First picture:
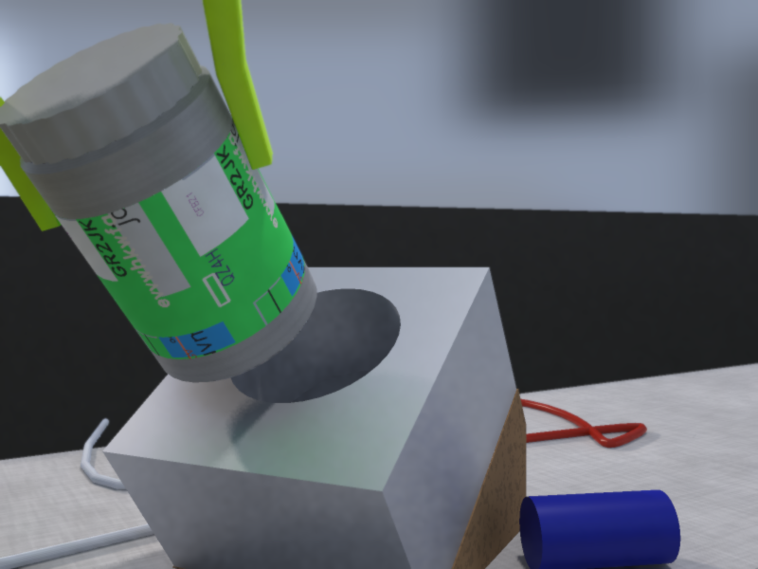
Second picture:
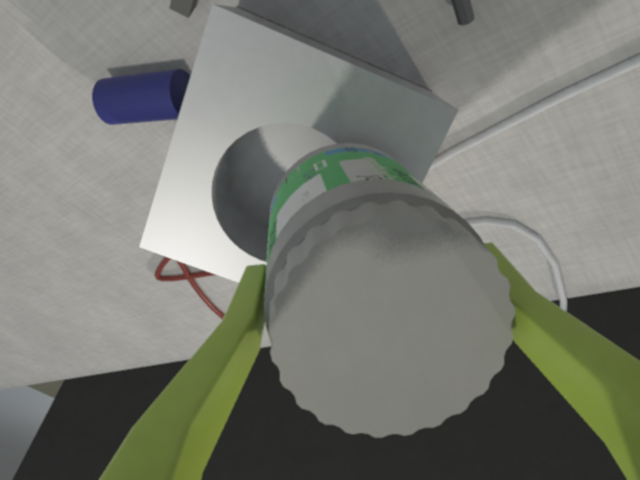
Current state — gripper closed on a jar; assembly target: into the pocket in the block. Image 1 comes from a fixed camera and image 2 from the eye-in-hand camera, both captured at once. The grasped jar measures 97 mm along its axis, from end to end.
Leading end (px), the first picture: (239, 323)
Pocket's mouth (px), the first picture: (314, 341)
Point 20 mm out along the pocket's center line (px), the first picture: (295, 294)
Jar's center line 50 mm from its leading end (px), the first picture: (169, 206)
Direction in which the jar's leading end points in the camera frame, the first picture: [0.33, 0.75, 0.57]
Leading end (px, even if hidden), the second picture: (344, 217)
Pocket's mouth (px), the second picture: (285, 197)
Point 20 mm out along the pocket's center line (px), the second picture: (282, 214)
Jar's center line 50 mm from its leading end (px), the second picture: (363, 261)
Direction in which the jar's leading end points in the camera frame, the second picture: [-0.07, -0.32, 0.95]
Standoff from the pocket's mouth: 10.8 mm
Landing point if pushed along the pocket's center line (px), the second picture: (343, 208)
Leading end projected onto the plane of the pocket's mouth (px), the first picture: (250, 346)
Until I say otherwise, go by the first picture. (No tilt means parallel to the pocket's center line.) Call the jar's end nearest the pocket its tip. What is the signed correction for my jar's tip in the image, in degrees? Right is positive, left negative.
-6°
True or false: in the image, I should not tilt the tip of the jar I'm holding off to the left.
False
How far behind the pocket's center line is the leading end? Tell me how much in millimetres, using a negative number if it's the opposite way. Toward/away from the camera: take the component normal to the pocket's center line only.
12.3
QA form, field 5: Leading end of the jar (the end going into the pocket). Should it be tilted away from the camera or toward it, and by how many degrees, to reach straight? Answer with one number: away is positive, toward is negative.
-2°
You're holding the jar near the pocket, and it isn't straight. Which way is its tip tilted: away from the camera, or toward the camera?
away
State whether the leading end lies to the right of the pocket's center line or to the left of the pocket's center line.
Left
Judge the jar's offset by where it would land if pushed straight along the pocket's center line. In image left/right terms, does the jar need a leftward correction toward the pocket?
No
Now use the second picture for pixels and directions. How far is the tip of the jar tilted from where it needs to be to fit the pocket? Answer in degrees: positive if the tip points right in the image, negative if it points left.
-4°
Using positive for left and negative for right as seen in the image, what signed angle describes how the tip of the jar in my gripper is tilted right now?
4°
